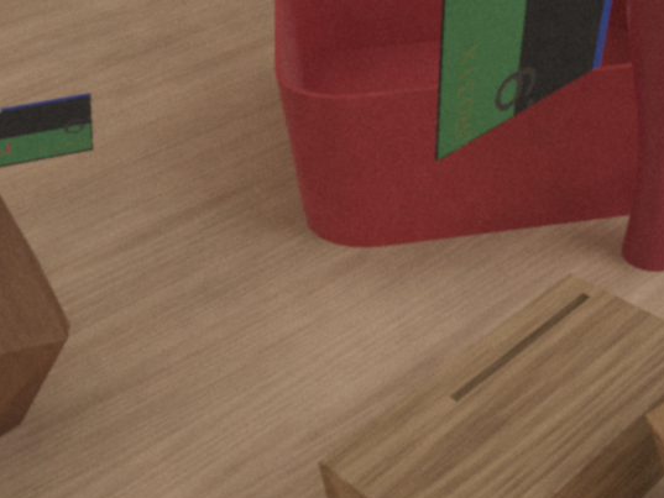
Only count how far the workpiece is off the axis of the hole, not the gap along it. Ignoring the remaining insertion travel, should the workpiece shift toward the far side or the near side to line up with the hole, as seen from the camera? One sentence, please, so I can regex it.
It should shift toward the far side.

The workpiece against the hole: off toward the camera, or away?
toward the camera

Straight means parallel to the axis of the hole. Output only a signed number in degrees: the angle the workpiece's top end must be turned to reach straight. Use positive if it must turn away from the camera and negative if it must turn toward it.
6.0

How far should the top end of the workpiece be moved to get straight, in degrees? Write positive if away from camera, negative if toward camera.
+6.0°

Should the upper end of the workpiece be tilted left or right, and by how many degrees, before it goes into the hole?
Left, 7.0 degrees

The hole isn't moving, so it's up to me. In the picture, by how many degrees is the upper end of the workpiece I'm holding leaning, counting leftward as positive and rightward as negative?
-7.0°

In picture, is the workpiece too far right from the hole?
Yes

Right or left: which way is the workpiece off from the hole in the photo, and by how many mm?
Right, 1.1 mm
